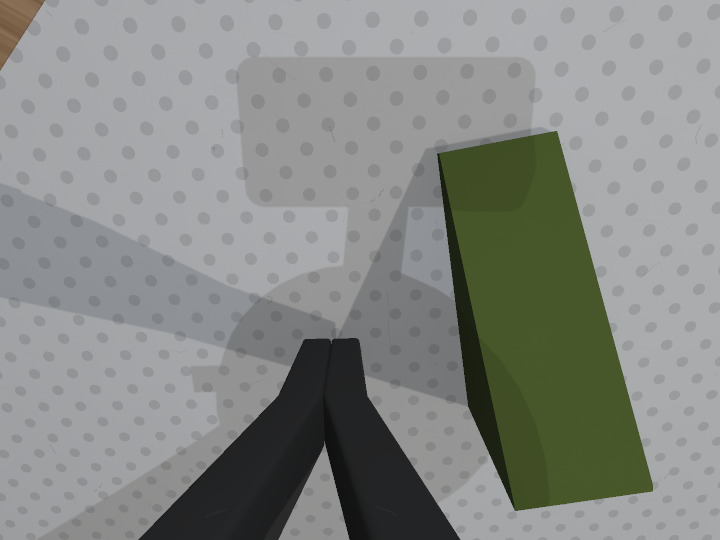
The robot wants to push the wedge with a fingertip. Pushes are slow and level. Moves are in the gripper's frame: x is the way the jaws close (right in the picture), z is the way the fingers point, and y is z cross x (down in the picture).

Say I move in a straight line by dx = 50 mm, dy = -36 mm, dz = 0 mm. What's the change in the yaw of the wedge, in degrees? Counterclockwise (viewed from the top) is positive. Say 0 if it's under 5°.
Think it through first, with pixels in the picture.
The push goes from [332, 361] to [495, 251].
In the picture, it goes mostly right.
The center of mass is at [527, 338]. Projected to the push's height, it's at [517, 327].
The push's line passes above the center of mass.
Pushing right, above the center of mass, turns it clockwise.
Answer: -30

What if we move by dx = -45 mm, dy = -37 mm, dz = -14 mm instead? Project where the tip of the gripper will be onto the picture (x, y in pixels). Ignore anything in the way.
[151, 263]

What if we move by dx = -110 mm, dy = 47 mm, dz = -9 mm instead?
[9, 505]
